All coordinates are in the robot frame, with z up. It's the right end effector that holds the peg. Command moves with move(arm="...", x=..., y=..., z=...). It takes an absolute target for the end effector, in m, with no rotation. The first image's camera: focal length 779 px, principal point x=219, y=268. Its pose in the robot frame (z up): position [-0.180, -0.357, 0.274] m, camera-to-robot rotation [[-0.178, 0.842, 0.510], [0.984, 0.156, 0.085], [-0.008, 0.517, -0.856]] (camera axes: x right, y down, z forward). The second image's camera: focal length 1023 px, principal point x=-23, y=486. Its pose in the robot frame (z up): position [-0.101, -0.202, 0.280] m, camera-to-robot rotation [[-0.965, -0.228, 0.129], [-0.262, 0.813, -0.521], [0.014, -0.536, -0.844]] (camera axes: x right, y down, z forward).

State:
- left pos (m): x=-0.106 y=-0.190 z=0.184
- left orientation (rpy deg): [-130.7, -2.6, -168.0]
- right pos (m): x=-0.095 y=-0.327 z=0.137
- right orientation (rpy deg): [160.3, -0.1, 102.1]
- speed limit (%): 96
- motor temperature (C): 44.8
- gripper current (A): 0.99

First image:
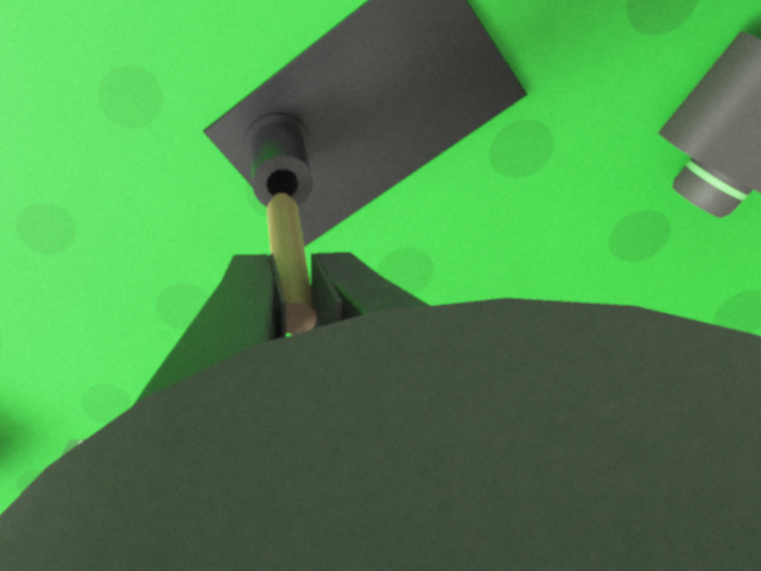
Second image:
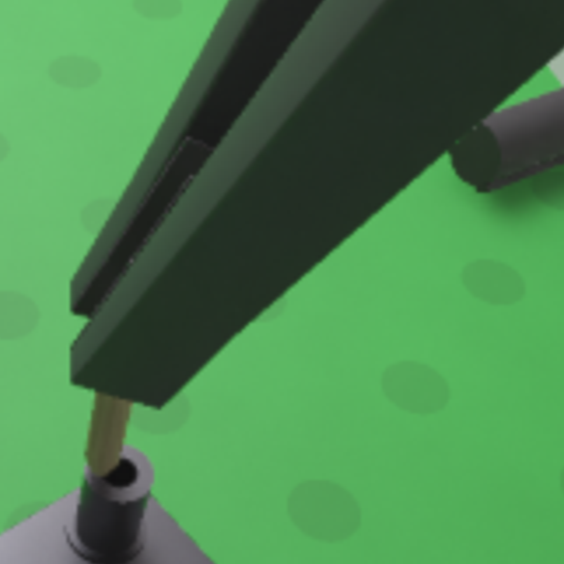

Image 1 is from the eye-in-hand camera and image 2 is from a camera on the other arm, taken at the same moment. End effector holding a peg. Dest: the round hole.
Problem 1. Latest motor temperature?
44.8 C

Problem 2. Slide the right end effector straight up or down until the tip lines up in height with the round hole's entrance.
move(arm="right", x=-0.095, y=-0.327, z=0.136)
